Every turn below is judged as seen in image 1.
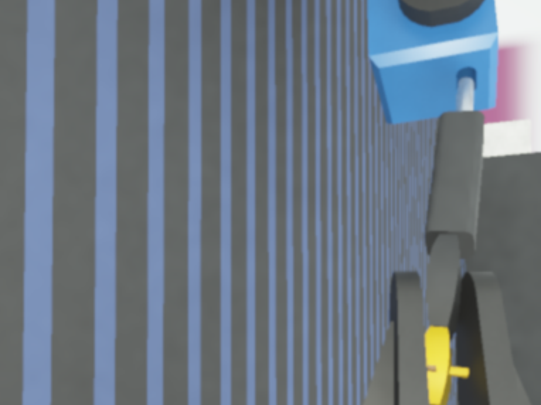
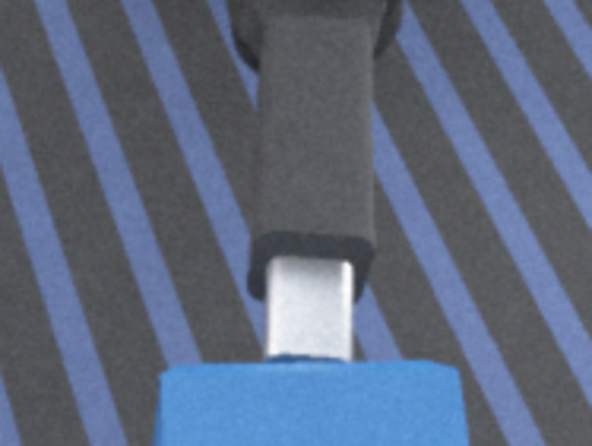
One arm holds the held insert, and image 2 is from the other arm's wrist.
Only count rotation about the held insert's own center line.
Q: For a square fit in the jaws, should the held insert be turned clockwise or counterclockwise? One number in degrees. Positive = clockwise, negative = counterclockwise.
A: 13

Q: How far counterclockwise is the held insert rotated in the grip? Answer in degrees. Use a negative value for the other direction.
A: 13
